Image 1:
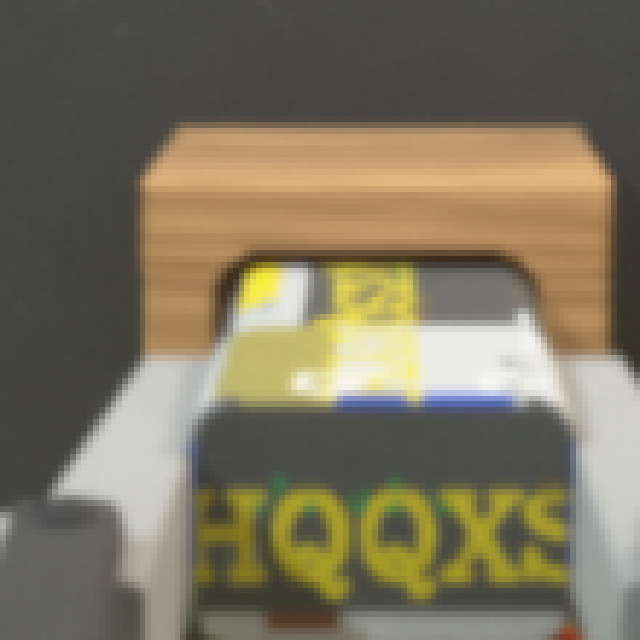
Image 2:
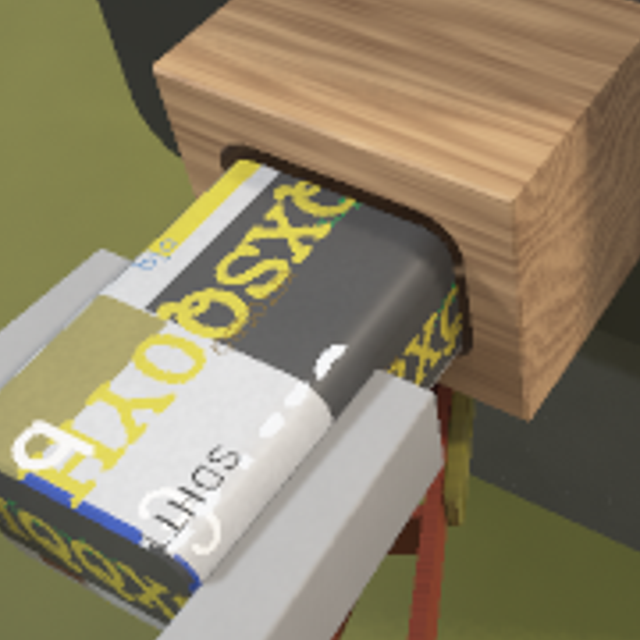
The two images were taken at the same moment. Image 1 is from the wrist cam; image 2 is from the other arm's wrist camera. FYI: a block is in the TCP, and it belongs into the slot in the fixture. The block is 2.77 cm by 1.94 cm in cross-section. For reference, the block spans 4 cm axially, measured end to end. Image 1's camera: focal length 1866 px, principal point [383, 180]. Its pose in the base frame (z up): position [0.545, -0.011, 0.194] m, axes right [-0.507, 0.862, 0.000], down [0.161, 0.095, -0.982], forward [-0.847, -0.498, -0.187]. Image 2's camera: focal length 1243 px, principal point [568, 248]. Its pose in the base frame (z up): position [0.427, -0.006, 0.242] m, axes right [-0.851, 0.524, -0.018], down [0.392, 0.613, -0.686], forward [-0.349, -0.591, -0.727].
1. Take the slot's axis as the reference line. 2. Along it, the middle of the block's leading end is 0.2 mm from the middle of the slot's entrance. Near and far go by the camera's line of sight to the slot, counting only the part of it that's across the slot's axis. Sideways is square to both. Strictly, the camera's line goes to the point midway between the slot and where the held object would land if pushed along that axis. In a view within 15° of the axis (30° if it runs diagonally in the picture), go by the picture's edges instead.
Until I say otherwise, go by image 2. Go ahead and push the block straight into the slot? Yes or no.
Yes. It's lined up and straight, so slide it straight in.
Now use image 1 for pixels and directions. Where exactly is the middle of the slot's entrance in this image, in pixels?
[376, 367]
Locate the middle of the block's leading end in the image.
[383, 366]
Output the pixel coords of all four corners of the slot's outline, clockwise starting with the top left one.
[210, 249], [543, 249], [539, 481], [214, 481]
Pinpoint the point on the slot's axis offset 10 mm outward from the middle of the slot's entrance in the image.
[376, 399]
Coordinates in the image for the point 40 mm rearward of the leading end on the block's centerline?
[382, 523]
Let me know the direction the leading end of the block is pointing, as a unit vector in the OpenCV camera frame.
[0.00, -0.19, 0.98]
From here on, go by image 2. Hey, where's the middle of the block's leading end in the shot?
[350, 255]
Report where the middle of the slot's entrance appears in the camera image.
[346, 253]
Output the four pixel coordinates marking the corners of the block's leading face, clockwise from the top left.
[233, 153], [448, 236], [463, 353], [267, 271]
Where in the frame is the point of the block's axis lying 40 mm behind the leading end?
[89, 550]
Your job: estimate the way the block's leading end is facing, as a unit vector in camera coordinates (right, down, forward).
[0.47, -0.65, 0.60]
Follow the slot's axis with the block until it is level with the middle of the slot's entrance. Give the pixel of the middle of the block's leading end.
[351, 254]
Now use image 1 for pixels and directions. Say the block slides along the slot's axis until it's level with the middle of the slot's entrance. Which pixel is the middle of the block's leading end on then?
[383, 365]
